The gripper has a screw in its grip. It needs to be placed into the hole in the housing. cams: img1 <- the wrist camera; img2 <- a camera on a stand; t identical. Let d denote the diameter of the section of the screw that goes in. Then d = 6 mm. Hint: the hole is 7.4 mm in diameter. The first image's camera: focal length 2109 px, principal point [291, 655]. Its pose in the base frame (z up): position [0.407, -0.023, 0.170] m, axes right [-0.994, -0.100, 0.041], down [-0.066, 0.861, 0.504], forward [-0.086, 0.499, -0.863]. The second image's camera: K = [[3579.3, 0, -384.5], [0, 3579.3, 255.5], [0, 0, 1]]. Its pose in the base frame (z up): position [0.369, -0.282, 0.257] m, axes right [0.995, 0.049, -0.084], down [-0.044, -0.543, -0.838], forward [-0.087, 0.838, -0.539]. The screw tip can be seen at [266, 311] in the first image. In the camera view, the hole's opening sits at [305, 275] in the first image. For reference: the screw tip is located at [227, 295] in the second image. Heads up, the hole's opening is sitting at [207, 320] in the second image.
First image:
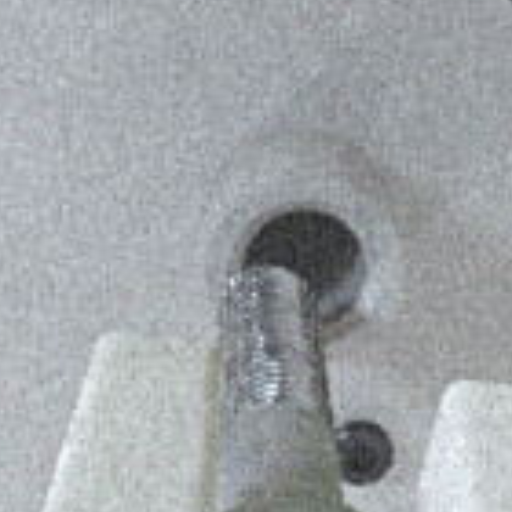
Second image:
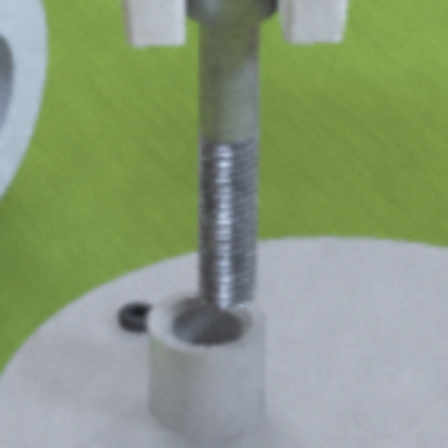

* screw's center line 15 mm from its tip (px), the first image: [275, 416]
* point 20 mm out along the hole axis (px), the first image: [323, 414]
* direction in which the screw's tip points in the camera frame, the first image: [-0.04, -0.50, 0.86]
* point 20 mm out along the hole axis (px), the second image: [208, 150]
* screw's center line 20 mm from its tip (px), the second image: [228, 125]
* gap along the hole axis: 1.8 mm
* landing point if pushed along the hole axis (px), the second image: [226, 310]
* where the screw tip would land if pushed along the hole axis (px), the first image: [266, 300]
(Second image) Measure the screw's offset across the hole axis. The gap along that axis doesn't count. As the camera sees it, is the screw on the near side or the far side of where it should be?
the far side
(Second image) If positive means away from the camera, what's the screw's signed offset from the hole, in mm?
+1.9 mm
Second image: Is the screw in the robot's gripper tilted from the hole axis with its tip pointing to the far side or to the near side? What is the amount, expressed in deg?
0.0°
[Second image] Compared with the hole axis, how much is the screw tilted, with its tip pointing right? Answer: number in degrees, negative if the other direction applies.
0.0
